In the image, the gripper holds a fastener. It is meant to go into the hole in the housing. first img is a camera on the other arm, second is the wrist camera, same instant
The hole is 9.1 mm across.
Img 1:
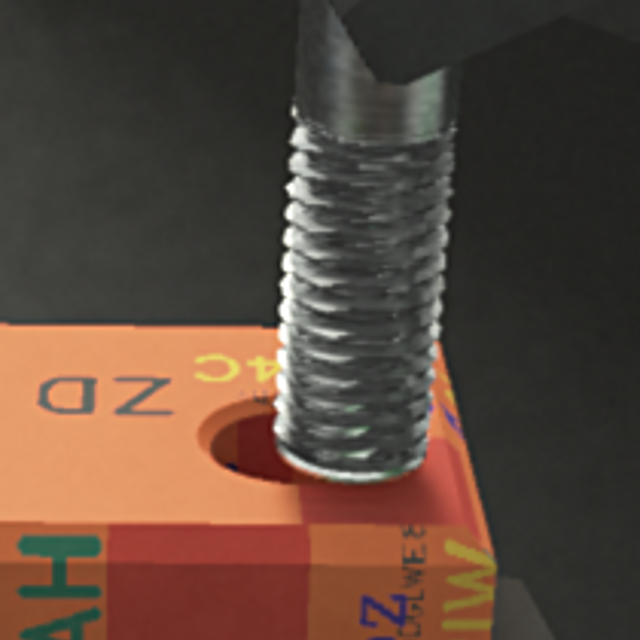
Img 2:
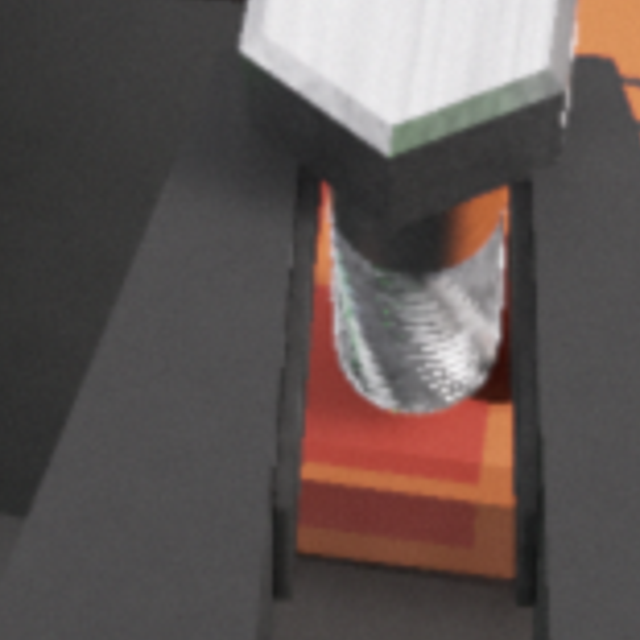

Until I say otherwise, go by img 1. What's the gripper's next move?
Move the fastener 2.8 mm left and 3.5 mm away from the camera. Then push it straight in.
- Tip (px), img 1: x=350, y=450
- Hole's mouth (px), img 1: x=296, y=437
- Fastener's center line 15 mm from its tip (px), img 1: x=371, y=174
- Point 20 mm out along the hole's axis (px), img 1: x=311, y=72
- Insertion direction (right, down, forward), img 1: [-0.02, 0.90, 0.43]
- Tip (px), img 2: x=417, y=340
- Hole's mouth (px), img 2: x=498, y=311
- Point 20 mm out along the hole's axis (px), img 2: x=513, y=137
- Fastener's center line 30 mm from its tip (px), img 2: x=416, y=74
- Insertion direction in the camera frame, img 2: [-0.03, 0.53, 0.85]
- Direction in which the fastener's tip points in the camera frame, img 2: [-0.02, 0.52, 0.86]
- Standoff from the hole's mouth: 1.2 mm
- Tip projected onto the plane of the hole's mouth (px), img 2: x=417, y=349
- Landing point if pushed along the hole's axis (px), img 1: x=349, y=471
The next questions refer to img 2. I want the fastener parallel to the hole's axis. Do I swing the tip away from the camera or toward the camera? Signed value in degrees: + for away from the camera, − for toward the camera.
-1
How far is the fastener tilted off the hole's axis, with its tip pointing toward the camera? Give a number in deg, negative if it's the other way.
-1
